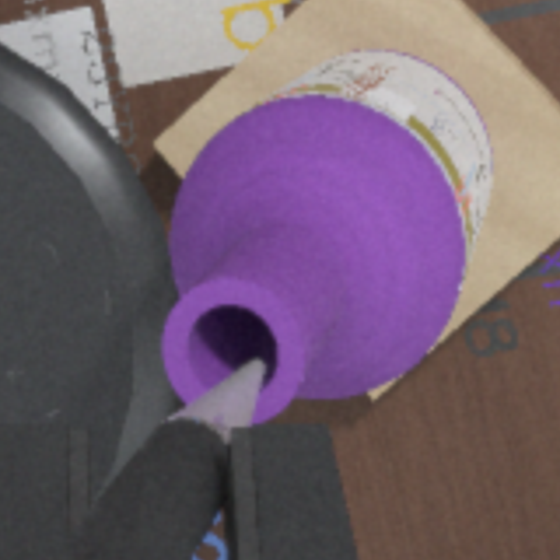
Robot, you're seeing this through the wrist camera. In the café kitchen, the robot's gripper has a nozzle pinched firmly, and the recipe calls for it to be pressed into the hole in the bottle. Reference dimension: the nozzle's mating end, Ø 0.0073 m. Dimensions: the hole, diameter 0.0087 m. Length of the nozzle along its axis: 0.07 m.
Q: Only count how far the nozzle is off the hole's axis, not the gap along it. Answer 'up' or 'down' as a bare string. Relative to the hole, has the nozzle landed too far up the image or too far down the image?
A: down

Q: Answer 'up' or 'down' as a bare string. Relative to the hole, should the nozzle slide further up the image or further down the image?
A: up

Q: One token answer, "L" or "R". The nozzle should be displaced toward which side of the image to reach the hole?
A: L

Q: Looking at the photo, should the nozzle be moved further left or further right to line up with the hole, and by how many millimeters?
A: Further left, 2.5 mm
